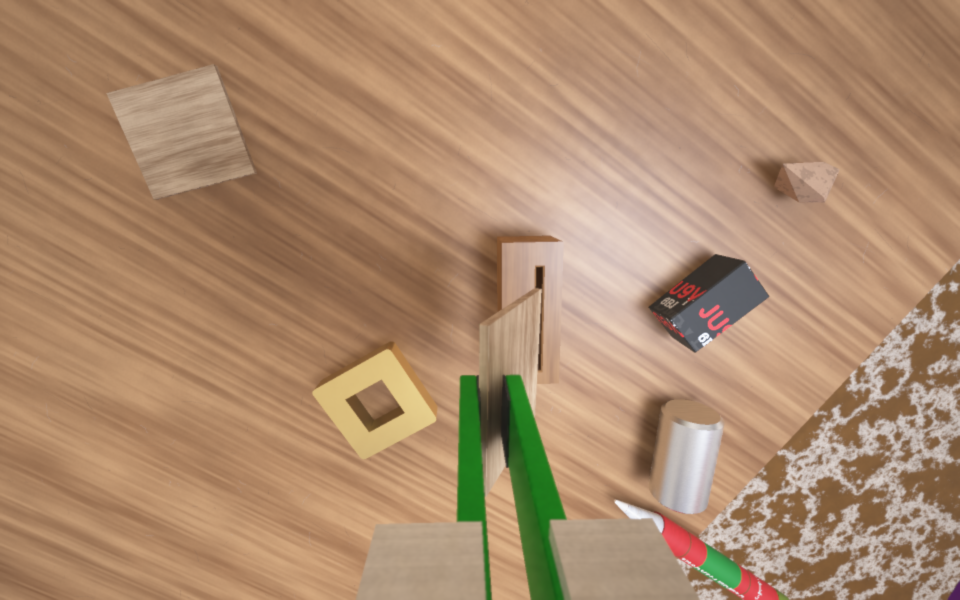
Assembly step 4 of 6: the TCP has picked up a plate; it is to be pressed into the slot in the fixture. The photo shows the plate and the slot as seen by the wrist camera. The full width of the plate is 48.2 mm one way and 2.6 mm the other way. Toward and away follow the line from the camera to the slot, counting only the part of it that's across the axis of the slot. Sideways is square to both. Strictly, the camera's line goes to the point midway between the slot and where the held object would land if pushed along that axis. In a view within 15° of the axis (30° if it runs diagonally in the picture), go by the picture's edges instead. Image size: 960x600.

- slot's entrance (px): [538, 320]
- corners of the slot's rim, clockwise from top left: [536, 267], [543, 266], [541, 371], [534, 371]
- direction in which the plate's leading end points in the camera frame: [0.41, -0.22, 0.89]
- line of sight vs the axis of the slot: 20.2 degrees
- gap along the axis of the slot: 38.1 mm
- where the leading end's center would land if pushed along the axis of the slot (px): [520, 322]
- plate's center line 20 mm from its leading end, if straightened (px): [545, 379]

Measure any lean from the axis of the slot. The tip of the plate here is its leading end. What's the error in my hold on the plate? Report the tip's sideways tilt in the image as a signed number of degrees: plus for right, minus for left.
22.8°

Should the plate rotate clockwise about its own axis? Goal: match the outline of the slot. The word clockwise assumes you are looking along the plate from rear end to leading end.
no

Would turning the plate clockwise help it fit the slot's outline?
No.

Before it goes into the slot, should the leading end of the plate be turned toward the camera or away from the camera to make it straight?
toward

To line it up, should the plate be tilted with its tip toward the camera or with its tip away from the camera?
Tilt it 13.6° with its tip toward the camera.
